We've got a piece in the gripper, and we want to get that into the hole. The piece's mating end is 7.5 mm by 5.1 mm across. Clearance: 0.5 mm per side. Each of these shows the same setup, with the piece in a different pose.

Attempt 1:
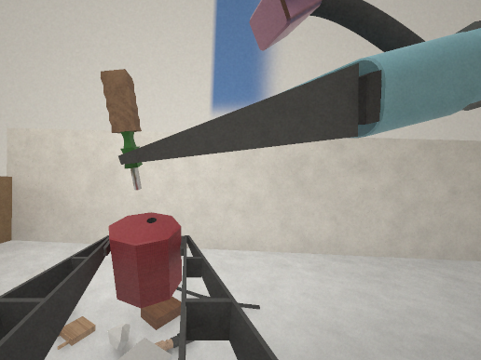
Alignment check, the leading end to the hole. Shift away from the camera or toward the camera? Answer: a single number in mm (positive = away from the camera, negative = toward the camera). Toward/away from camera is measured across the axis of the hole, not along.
-21.9
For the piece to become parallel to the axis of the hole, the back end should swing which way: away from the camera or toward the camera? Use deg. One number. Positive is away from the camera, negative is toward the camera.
-1
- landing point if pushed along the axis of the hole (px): (139,209)

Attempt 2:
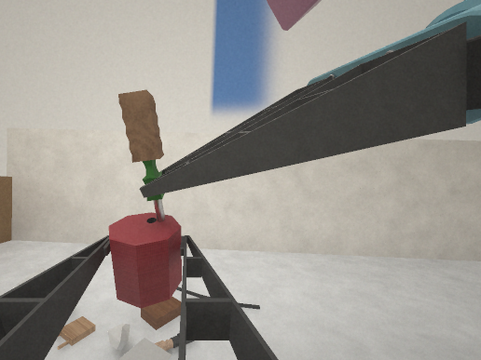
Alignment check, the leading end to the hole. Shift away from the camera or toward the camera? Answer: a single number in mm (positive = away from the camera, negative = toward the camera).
+1.2
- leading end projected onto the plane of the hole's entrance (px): (161,220)

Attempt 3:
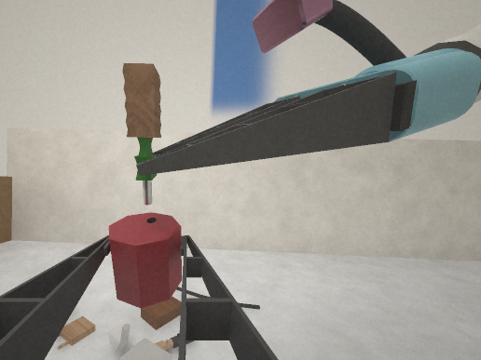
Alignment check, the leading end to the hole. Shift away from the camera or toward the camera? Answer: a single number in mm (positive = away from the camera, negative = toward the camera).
+0.5
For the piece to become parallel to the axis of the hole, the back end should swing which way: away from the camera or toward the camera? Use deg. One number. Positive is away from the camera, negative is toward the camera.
0
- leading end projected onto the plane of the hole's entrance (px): (149,220)

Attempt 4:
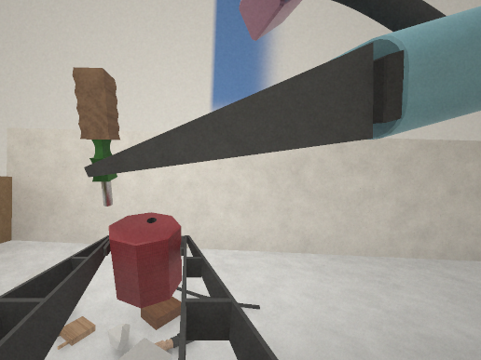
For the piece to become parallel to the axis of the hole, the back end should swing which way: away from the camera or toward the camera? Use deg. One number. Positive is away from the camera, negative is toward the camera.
-1
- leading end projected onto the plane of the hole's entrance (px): (110,220)

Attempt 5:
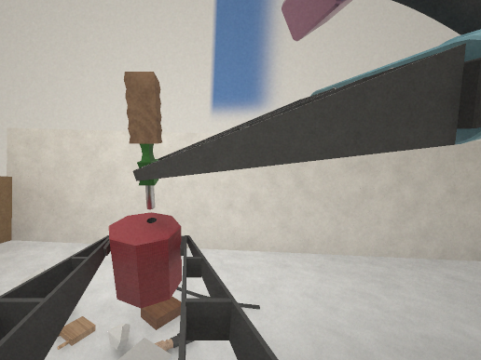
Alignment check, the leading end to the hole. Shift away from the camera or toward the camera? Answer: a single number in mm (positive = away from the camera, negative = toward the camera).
0.0
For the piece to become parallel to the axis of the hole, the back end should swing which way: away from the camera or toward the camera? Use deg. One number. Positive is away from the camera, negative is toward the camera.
0
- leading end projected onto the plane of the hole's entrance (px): (151,220)

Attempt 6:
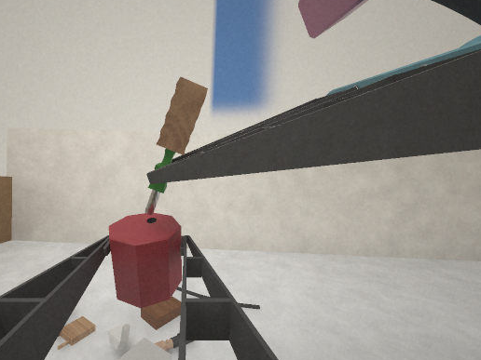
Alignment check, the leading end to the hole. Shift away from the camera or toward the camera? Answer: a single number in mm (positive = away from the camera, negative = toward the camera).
+6.0
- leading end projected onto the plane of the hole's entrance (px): (149,224)

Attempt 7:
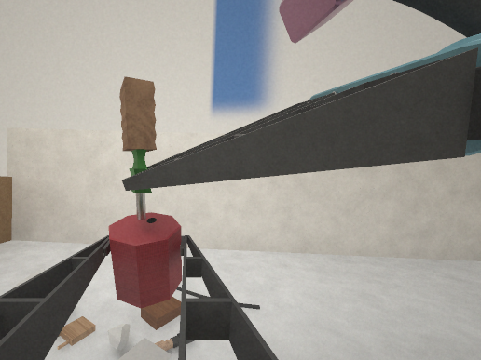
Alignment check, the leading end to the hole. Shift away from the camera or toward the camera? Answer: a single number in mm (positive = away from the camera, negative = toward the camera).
+8.3
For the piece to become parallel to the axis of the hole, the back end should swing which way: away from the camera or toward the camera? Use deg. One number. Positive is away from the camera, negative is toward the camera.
-8
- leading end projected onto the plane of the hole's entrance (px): (142,226)

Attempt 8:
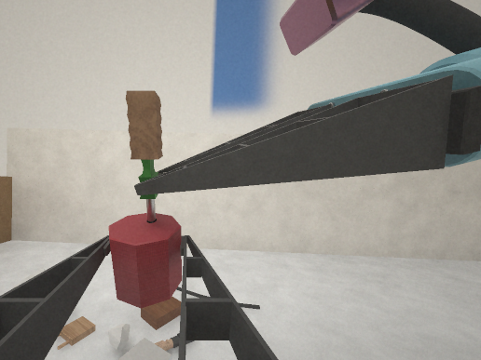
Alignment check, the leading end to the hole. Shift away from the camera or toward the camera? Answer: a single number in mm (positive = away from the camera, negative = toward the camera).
-0.4
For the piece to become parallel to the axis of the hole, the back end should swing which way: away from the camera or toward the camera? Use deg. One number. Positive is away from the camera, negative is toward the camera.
0
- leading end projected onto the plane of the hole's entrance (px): (151,220)
